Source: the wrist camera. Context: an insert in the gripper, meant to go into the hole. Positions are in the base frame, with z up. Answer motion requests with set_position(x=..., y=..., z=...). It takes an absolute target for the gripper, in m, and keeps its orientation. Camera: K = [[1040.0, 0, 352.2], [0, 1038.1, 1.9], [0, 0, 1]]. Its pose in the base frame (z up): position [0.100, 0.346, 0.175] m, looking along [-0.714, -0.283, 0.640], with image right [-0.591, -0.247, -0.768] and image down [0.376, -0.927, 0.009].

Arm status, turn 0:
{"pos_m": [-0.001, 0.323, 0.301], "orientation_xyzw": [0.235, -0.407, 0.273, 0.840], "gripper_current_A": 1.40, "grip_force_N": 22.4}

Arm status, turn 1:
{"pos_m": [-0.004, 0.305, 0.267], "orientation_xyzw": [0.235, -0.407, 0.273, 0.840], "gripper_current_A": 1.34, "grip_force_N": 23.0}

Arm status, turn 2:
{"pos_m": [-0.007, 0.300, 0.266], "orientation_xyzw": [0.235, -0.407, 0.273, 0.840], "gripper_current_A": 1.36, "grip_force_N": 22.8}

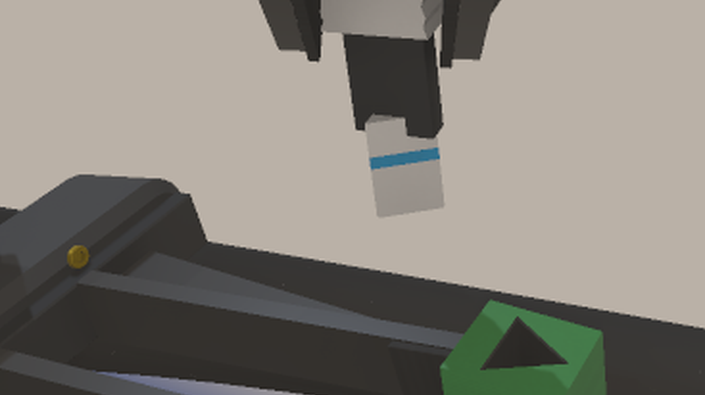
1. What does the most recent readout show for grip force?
22.8 N
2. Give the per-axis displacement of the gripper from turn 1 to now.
[-0.003, -0.005, -0.001]
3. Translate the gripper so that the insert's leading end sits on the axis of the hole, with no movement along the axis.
set_position(x=0.002, y=0.297, z=0.243)
